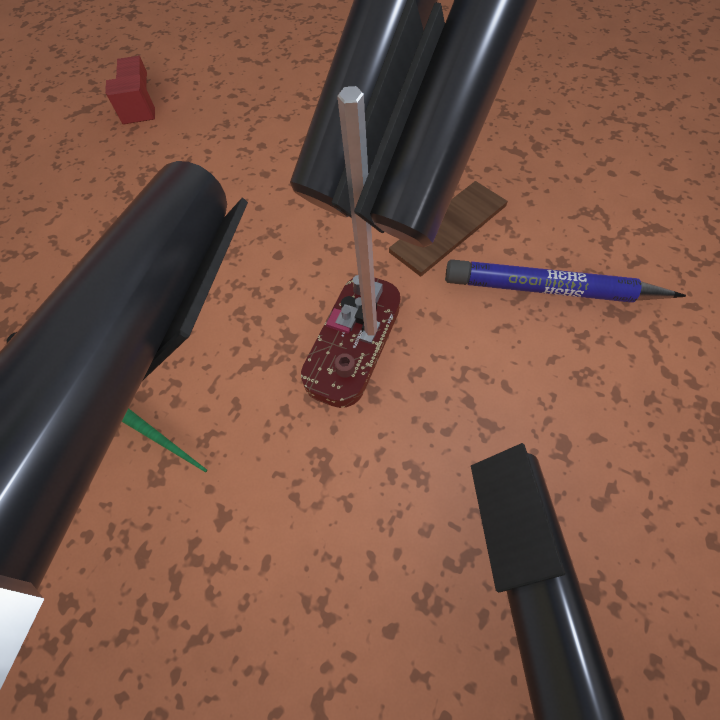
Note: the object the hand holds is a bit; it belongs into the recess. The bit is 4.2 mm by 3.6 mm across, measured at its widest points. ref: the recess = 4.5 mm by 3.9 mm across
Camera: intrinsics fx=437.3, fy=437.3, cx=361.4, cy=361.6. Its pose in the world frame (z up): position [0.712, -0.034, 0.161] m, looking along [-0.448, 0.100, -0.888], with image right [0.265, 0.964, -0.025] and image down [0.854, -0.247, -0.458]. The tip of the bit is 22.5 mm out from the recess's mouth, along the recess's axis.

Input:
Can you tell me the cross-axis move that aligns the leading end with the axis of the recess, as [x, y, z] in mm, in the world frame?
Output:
[-2.9, -9.8, 0.0]
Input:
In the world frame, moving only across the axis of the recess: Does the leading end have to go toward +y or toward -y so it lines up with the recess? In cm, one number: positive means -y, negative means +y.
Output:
0.98
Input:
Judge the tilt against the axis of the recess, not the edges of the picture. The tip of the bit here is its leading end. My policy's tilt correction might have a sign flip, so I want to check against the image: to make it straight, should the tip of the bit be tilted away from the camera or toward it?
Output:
The tip should be tilted toward the camera.
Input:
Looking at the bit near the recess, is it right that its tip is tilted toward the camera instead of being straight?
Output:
No
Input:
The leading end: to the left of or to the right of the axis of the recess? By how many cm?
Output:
Right, 1.02 cm
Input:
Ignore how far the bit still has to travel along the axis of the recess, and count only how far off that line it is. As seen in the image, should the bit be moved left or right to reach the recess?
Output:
Left
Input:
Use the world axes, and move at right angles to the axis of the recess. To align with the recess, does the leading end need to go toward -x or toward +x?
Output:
-x
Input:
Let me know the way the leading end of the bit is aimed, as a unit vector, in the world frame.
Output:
[-0.07, 0.06, -1.00]
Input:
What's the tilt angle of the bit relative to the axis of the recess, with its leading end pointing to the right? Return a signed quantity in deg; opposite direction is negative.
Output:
2.3
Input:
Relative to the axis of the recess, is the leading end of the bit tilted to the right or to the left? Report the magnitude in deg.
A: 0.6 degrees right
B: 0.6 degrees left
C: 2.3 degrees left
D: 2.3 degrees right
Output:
D
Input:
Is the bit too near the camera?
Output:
Yes
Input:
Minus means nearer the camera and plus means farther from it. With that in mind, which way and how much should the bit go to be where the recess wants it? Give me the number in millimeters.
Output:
+0.9 mm
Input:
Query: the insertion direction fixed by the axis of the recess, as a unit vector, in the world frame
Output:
[0.00, 0.00, -1.00]
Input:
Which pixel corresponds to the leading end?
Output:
[371, 330]
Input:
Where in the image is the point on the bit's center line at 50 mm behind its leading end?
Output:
[362, 233]
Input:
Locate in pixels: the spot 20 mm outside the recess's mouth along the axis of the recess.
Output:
[340, 334]
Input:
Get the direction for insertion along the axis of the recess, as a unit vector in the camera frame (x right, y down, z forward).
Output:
[0.02, 0.46, 0.89]
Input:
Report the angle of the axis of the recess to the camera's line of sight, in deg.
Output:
27.6 degrees
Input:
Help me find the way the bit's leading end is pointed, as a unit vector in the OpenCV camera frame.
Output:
[0.06, 0.38, 0.92]
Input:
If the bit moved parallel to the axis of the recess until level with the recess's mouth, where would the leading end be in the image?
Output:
[371, 361]
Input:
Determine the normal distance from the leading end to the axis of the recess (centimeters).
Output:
1.03 cm
